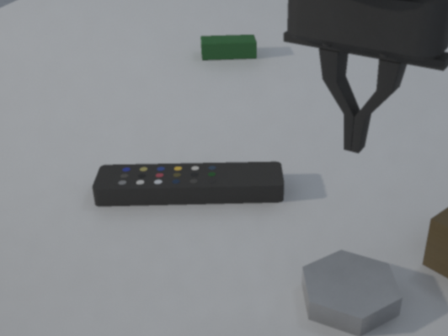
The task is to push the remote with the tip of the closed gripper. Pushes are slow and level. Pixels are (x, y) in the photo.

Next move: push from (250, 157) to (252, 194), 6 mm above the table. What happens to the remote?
It slides, and turns clockwise by about 25° (seen from above).
